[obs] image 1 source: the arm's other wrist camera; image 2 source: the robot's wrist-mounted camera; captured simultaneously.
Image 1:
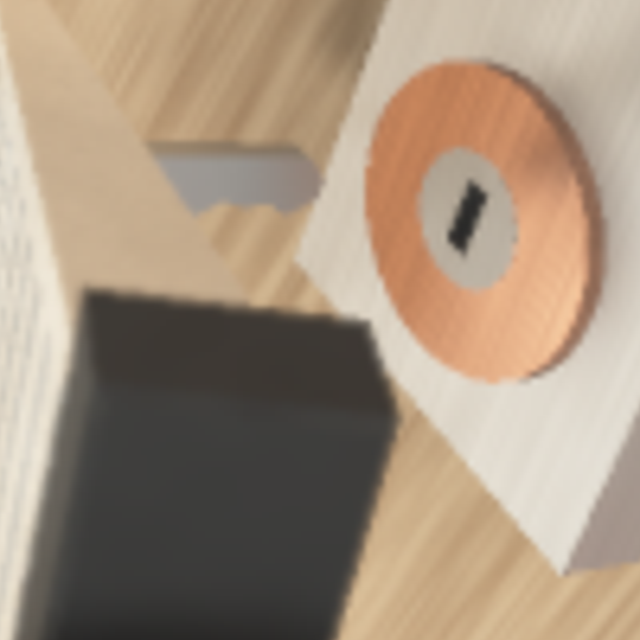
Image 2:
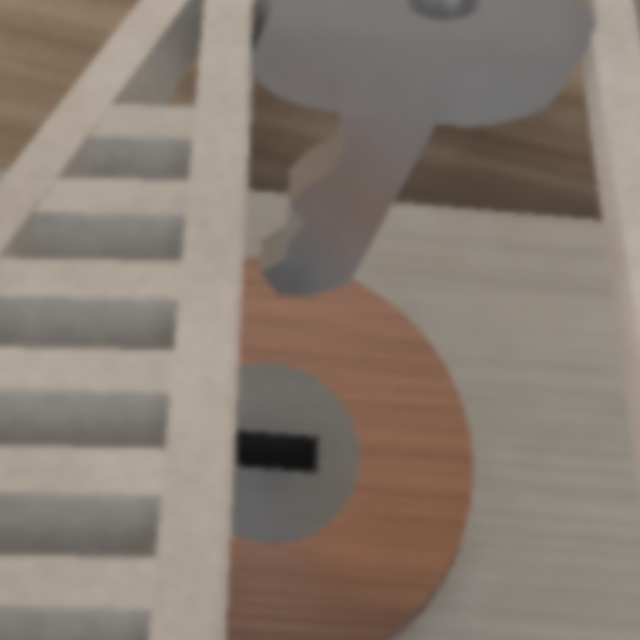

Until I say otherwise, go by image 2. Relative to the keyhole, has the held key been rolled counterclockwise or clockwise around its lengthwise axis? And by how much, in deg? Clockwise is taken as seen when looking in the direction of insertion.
Counterclockwise, 1°

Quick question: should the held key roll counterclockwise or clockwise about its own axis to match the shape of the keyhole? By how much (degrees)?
Clockwise, 1°

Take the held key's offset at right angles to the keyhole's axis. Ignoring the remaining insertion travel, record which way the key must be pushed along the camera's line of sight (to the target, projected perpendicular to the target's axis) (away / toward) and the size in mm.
Toward, 6.1 mm

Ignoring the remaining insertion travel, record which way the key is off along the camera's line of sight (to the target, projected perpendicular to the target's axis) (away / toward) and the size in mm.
Away, 6.1 mm

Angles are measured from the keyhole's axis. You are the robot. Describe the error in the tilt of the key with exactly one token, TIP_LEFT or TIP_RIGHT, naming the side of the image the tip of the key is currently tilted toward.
TIP_LEFT

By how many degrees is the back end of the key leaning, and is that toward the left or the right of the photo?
7°, toward the right.

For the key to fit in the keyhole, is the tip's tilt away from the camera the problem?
Yes

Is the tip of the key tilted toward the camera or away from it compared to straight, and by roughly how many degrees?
Away from the camera, 3°
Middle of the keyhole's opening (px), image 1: [467, 218]
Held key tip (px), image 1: [313, 182]
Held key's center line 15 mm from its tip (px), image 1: [188, 180]
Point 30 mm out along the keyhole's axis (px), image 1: [194, 238]
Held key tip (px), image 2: [292, 278]
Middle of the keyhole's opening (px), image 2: [268, 451]
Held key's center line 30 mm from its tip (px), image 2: [391, 78]
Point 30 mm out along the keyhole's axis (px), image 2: [307, 245]
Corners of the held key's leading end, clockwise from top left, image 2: [278, 260], [307, 264], [306, 297], [277, 293]
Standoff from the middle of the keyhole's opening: 13.3 mm
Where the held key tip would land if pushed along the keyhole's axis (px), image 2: [276, 366]
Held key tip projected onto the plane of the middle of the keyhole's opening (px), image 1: [427, 175]
